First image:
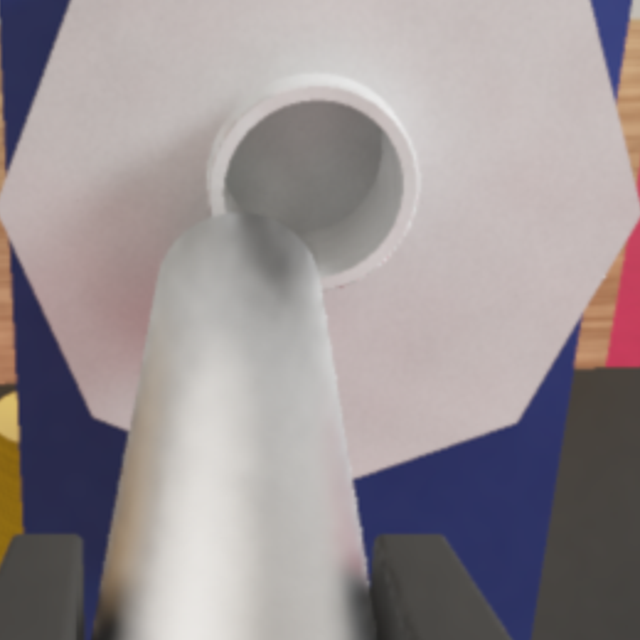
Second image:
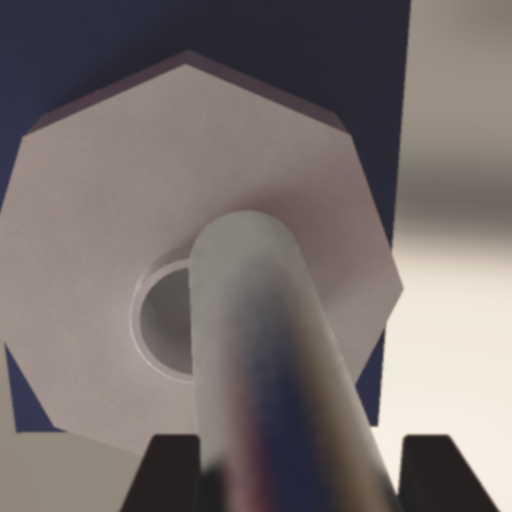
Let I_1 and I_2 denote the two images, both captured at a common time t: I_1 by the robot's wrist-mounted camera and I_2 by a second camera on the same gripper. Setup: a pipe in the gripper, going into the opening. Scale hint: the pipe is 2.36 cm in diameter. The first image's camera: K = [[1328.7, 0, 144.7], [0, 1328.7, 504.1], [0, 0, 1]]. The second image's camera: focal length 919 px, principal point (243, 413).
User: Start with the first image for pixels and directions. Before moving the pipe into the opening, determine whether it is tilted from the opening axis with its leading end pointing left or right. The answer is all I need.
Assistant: right
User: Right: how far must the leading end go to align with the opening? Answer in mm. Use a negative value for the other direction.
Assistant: +13
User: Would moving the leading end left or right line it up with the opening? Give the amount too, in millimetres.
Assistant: right, 13 mm
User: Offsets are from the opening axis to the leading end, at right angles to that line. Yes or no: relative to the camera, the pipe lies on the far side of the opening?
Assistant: Yes
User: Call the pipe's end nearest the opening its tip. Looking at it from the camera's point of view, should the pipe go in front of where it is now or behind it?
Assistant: front
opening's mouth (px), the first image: (313, 192)
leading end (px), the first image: (238, 293)
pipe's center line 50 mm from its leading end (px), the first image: (236, 437)
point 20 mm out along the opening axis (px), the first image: (325, 231)
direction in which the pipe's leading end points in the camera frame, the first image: [0.07, -0.46, 0.88]
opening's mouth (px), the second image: (197, 322)
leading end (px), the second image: (245, 266)
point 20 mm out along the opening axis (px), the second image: (196, 360)
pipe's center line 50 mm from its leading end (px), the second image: (266, 366)
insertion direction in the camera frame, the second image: [-0.03, -0.46, 0.89]
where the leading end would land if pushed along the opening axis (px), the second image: (244, 261)
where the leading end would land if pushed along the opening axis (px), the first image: (237, 285)
